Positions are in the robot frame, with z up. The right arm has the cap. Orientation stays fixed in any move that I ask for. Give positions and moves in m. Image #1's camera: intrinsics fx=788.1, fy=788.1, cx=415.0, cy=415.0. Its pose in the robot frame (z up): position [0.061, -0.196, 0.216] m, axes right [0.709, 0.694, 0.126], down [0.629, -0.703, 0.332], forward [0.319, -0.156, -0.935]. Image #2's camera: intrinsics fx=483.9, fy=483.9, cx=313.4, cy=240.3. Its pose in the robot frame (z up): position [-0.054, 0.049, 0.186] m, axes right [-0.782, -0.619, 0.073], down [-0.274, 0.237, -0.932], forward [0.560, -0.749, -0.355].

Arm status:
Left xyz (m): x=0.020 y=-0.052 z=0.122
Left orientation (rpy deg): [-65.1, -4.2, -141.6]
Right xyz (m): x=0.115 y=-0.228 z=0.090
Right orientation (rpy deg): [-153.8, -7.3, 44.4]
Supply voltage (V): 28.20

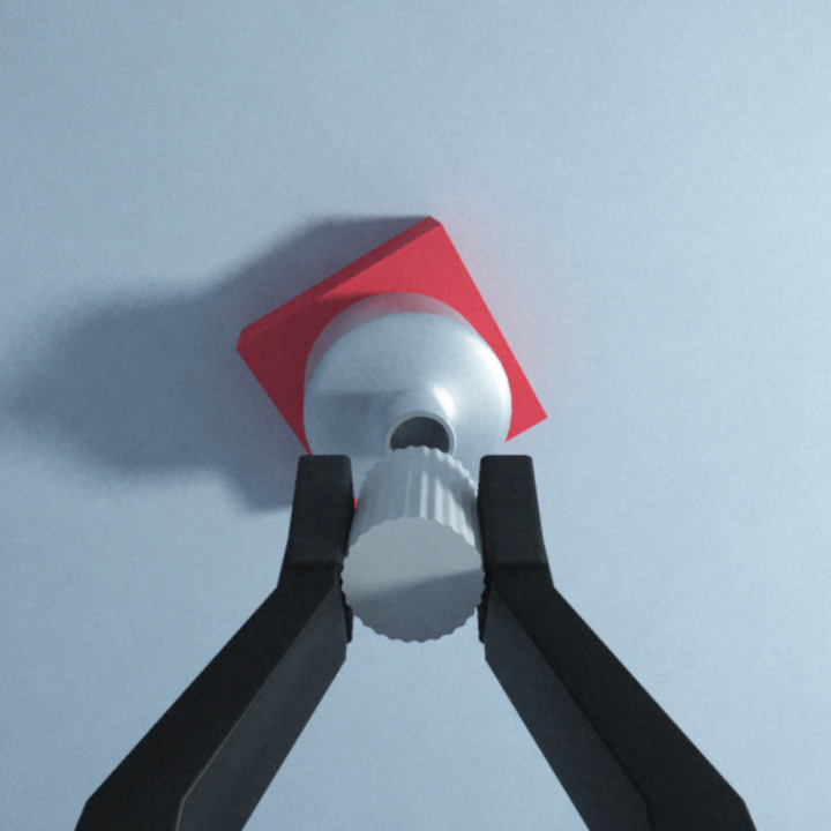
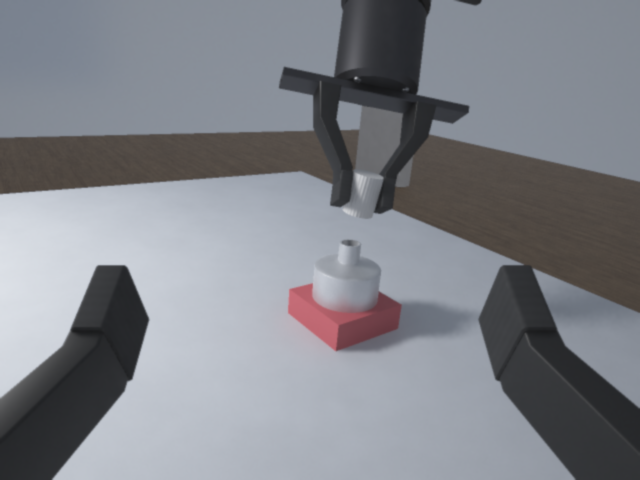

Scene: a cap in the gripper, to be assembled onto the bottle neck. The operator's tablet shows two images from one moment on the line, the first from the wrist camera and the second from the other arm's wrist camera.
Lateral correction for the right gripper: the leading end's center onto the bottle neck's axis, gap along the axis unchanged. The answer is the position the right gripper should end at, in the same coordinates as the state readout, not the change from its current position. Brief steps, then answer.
Now at x=0.115 y=-0.228 z=0.090
Move by x=0.001 y=0.004 z=0.000
x: 0.115 + 0.001 = 0.116
y: -0.228 + 0.004 = -0.224
z: 0.090 + 0.000 = 0.090
So: x=0.116 y=-0.224 z=0.090
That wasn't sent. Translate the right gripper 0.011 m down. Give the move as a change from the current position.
x=0.000 y=0.000 z=-0.011
